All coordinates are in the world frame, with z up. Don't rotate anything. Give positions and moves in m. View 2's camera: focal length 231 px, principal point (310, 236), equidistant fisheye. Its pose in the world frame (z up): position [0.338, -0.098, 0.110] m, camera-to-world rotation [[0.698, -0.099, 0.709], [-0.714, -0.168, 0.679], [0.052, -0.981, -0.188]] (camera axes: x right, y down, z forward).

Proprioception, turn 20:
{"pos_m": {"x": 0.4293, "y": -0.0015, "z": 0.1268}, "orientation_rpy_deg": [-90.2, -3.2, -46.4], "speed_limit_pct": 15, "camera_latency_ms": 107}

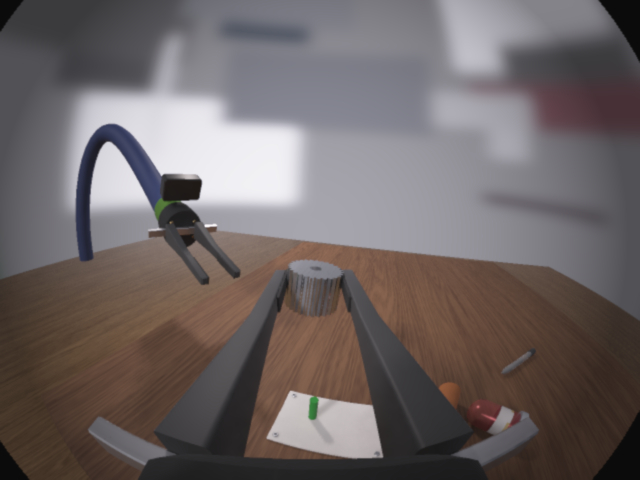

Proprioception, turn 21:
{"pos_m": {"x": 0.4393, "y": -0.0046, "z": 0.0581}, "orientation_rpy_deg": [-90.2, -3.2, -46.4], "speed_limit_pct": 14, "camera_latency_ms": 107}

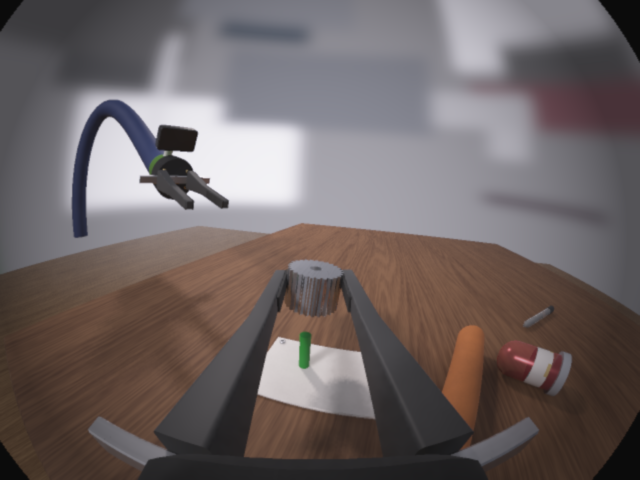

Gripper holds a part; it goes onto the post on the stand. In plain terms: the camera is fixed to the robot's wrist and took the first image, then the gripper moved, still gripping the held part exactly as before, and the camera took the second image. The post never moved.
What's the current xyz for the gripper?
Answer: {"x": 0.4393, "y": -0.0046, "z": 0.0581}

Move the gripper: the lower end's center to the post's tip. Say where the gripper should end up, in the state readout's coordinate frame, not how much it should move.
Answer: {"x": 0.4295, "y": -0.0109, "z": 0.0425}

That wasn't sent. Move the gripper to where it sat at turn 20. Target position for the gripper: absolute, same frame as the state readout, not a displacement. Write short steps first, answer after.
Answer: Now at {"x": 0.4393, "y": -0.0046, "z": 0.0581}
Move by {"x": -0.0100, "y": 0.0031, "z": 0.0687}
x: 0.4393 - 0.0100 = 0.4293
y: -0.0046 + 0.0031 = -0.0015
z: 0.0581 + 0.0687 = 0.1268
=> {"x": 0.4293, "y": -0.0015, "z": 0.1268}
